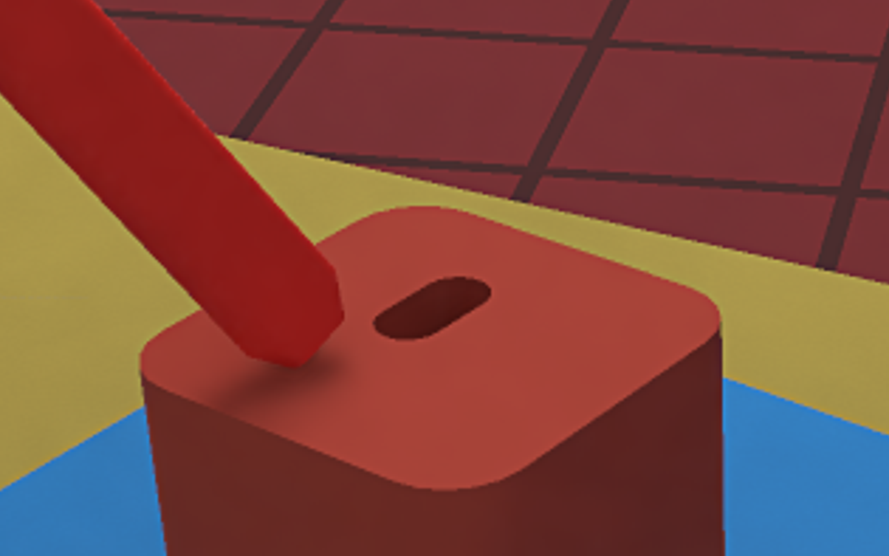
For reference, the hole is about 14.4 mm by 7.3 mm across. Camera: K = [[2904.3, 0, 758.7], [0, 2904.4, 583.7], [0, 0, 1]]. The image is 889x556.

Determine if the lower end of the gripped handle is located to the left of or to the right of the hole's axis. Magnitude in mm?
11.5 mm left

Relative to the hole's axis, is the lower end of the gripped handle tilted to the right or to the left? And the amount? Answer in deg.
35° right

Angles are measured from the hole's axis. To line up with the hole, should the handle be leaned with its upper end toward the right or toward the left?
Its upper end should be leaned toward the right.

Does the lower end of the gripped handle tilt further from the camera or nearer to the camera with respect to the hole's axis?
nearer

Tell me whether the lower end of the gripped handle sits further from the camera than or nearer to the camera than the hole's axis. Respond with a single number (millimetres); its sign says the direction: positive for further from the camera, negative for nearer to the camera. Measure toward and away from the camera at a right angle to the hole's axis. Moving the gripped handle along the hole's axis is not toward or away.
-8.6

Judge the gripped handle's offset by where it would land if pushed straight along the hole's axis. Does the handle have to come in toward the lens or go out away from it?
out

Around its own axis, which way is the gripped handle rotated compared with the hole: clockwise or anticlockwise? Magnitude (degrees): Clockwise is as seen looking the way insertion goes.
10° clockwise

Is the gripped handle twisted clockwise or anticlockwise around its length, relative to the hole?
clockwise
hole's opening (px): [432, 307]
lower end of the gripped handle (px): [318, 341]
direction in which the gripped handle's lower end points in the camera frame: [0.59, 0.68, 0.44]
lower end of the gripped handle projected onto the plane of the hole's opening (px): [320, 359]
